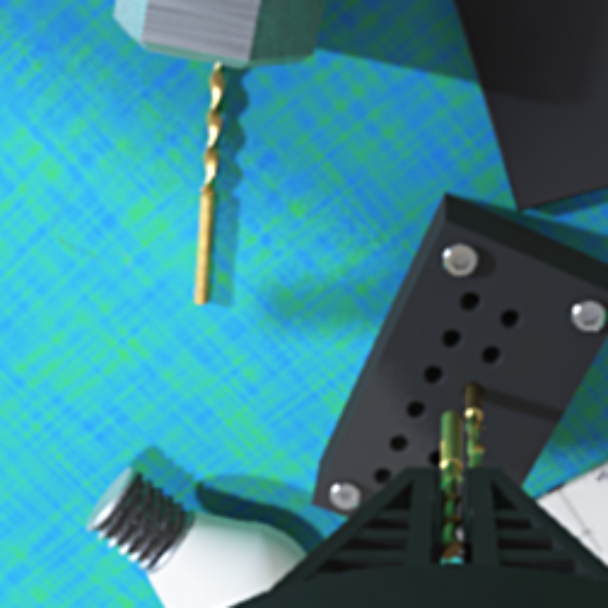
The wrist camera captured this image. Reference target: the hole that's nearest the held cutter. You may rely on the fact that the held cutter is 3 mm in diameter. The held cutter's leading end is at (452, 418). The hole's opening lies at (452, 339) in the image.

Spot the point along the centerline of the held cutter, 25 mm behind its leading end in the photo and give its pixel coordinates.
(452, 473)
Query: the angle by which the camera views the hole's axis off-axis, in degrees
24
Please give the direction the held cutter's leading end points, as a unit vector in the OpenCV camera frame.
[0.01, -0.34, 0.94]
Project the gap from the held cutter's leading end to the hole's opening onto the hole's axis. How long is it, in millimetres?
32.8 mm
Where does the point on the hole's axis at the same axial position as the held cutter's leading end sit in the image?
(453, 423)
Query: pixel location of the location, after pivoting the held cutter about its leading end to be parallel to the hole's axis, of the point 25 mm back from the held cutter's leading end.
(453, 502)
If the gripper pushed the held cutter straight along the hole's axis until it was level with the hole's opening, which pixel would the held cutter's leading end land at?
(450, 335)
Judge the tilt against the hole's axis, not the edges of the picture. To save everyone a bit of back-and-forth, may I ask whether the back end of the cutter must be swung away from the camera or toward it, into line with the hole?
Away
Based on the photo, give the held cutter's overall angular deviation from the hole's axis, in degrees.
11
